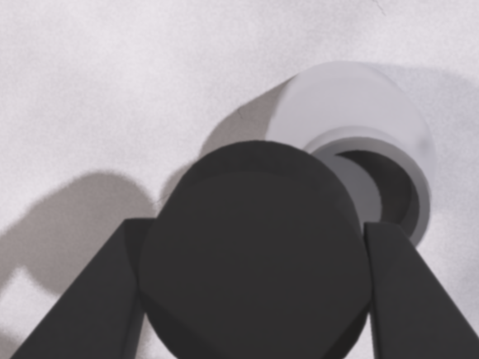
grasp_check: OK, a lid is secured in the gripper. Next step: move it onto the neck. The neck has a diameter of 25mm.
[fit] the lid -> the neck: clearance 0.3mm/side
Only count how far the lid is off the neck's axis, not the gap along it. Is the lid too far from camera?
No
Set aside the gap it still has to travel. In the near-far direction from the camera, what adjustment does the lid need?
Move it farther from the camera.
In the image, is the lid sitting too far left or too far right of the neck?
Left
